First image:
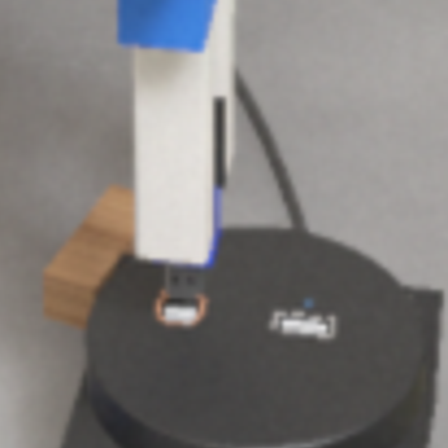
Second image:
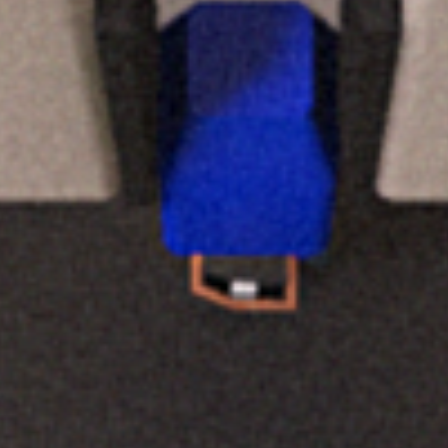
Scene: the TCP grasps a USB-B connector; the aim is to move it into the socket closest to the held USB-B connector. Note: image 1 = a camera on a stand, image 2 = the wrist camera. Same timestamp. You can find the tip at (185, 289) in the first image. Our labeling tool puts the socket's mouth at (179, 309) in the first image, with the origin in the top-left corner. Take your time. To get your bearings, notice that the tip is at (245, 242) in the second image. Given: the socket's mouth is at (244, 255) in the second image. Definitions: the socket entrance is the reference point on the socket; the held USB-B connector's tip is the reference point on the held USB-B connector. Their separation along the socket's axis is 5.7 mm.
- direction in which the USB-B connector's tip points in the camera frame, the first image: [0.04, 0.79, 0.61]
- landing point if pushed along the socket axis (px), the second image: (245, 267)
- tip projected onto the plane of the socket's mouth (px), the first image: (185, 309)
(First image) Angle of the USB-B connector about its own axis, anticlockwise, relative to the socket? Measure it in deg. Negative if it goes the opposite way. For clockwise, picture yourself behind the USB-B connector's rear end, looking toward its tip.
1
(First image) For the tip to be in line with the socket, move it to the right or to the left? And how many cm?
left, 0.1 cm
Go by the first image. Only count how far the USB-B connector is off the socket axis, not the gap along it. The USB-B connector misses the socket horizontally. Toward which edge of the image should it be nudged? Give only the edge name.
left
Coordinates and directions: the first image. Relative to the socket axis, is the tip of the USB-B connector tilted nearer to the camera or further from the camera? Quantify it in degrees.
nearer, 1 degree
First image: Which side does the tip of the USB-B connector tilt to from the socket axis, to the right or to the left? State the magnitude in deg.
right, 1 degree
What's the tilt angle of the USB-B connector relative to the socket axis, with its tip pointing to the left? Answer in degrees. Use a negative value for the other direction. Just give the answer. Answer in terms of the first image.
-1
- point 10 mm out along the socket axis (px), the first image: (179, 274)
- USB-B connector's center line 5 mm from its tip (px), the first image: (185, 272)
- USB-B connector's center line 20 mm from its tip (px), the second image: (247, 129)
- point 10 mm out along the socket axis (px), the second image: (244, 208)
